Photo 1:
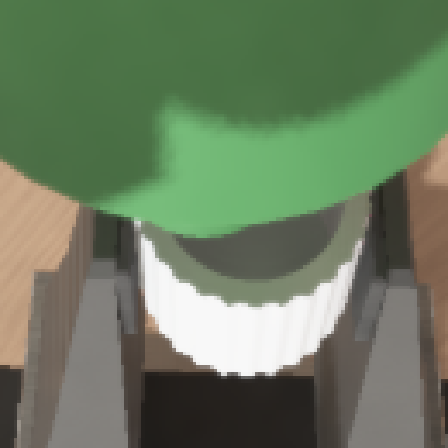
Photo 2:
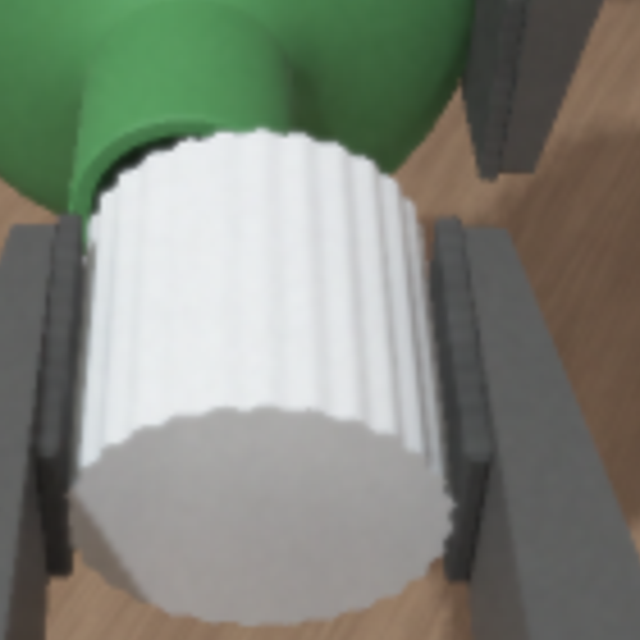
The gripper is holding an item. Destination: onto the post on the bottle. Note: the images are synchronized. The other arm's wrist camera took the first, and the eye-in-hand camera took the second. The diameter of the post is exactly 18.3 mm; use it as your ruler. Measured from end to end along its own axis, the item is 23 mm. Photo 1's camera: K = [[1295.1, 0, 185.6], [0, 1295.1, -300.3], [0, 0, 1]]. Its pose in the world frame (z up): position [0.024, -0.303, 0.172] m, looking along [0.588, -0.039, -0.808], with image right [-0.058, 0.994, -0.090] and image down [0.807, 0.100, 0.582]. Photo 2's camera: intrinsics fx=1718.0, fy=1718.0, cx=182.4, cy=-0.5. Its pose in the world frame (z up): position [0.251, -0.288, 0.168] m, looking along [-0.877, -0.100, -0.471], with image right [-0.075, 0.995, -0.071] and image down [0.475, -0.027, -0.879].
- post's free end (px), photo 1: [202, 157]
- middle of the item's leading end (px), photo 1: [251, 182]
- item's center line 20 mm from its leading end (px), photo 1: [245, 249]
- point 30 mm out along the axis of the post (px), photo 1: [199, 308]
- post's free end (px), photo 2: [185, 214]
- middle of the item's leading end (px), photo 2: [254, 250]
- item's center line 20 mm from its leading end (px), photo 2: [257, 477]
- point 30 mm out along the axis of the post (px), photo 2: [177, 499]
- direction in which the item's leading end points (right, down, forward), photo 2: [0.02, -0.65, 0.76]
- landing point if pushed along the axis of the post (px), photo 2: [253, 216]
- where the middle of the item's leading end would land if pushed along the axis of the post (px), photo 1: [252, 158]
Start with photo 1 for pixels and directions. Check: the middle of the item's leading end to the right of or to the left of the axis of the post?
right
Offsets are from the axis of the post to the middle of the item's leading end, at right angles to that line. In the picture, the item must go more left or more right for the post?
More left
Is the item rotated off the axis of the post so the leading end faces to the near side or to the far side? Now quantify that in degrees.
near side, 11 degrees
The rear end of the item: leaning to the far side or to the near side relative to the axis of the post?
far side
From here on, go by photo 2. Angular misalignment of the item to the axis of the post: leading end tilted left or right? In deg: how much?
0 degrees
